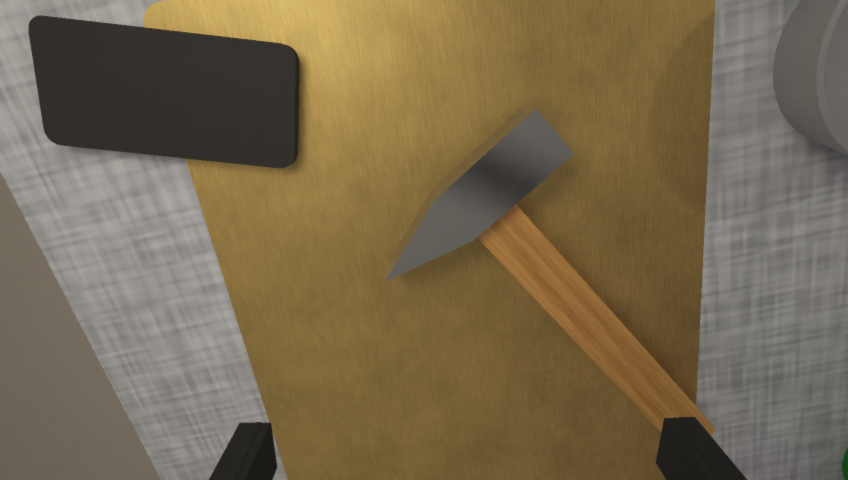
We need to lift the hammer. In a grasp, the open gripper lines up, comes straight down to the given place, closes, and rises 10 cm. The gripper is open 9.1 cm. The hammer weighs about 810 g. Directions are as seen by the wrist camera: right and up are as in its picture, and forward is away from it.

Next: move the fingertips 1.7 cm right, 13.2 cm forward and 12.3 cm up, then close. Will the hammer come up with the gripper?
No

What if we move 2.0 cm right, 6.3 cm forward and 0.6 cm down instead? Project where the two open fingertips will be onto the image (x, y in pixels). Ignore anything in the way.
(382, 384) and (623, 381)

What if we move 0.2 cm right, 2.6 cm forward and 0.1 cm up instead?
(309, 399) and (618, 396)
